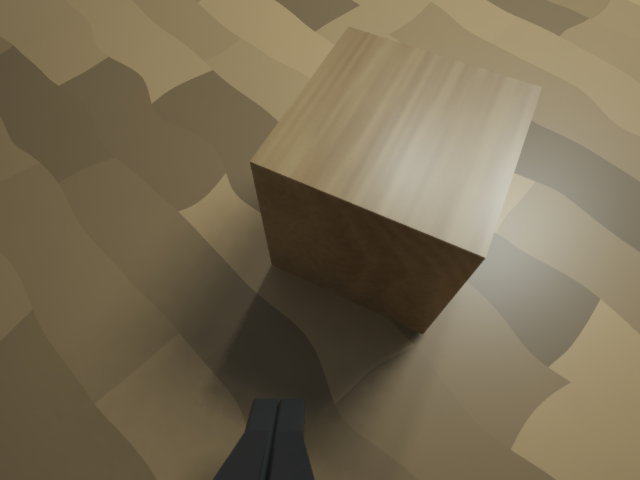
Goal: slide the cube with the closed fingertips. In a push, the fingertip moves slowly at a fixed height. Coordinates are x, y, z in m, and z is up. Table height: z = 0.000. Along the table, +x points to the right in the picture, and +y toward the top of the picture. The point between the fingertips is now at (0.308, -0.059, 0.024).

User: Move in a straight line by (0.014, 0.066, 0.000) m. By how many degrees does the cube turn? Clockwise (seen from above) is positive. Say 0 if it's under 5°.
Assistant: 18
